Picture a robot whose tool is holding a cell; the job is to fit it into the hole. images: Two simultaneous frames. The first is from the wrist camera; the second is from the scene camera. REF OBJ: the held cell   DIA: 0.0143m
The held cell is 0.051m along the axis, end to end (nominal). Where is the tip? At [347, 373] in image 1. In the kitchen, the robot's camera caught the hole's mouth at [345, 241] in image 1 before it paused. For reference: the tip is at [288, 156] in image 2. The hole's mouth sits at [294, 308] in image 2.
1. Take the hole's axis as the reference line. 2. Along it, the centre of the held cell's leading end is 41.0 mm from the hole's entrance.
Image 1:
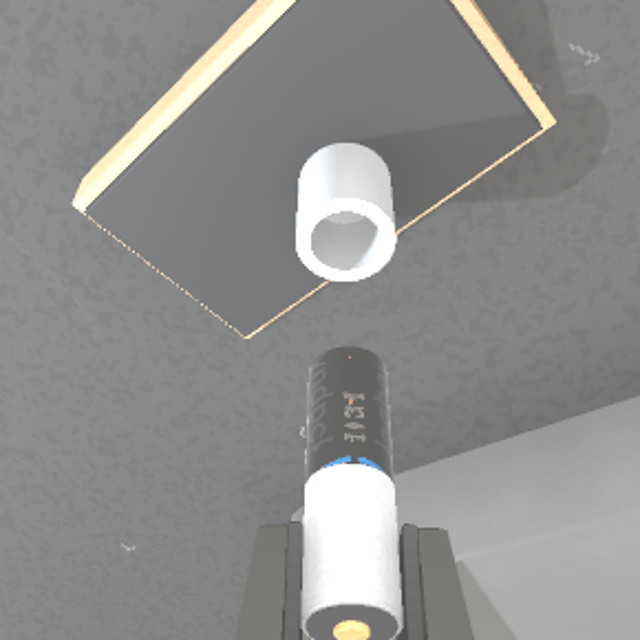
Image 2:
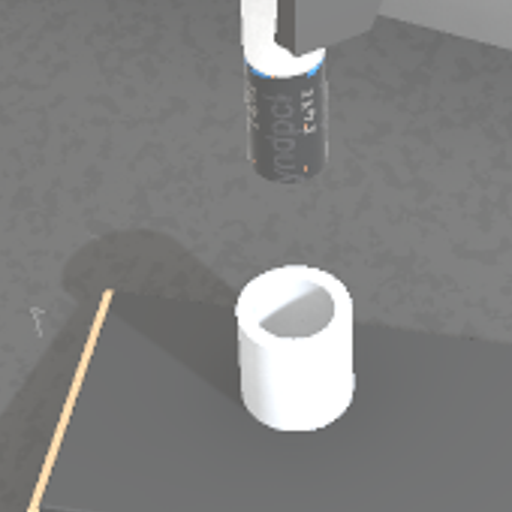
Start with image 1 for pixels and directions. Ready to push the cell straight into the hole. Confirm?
Yes. It's lined up and straight, so slide it straight in.
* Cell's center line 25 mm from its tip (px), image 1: [349, 482]
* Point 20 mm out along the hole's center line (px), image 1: [346, 300]
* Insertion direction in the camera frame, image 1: [0.03, -0.73, 0.68]
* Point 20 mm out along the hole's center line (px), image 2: [291, 236]
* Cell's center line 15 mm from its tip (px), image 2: [286, 97]
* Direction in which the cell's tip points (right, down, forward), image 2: [0.01, 0.71, 0.70]
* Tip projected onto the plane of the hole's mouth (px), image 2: [294, 308]
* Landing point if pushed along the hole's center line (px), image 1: [345, 241]
